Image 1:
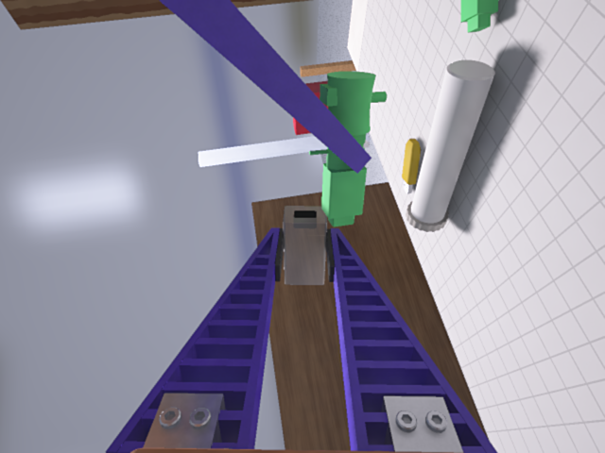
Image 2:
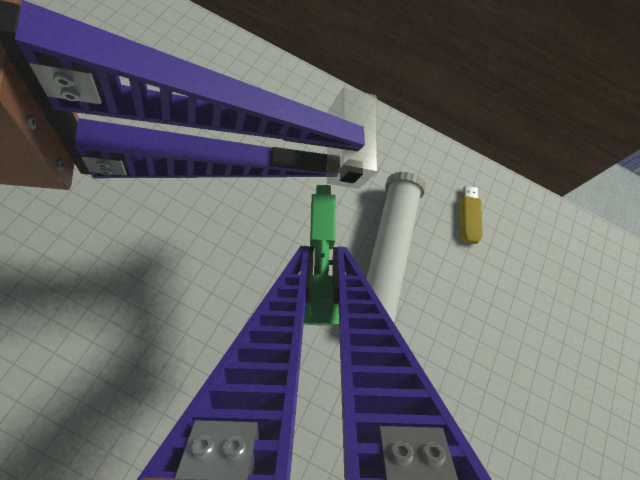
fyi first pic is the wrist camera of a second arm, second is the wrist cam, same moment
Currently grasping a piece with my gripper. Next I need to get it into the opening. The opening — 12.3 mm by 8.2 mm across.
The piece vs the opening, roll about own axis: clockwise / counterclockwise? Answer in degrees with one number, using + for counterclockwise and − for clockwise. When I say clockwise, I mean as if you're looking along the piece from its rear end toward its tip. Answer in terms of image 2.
+16
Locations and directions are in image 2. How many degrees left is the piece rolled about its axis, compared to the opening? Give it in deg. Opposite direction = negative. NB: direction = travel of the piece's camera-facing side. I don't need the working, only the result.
+16
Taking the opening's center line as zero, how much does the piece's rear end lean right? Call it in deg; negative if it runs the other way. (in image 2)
0
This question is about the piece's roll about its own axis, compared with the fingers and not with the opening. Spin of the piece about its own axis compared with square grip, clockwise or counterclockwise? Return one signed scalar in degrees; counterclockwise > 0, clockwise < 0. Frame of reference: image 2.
-3
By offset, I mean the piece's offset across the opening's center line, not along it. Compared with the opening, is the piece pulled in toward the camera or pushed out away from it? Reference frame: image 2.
Pushed out
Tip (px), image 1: (340, 222)
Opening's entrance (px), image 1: (305, 214)
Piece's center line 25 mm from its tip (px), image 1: (344, 177)
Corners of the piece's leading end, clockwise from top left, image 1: (328, 219), (348, 217), (353, 224), (332, 227)
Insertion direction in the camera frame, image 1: [-0.01, 0.85, 0.53]
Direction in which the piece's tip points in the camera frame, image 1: [-0.01, 0.85, 0.53]
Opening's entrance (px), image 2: (351, 177)
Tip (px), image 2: (323, 189)
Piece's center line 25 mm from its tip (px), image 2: (322, 234)
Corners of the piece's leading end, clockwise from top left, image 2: (316, 184), (330, 185), (329, 193), (316, 193)
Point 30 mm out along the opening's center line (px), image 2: (350, 235)
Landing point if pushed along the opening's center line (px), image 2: (323, 189)
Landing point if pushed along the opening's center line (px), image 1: (340, 222)
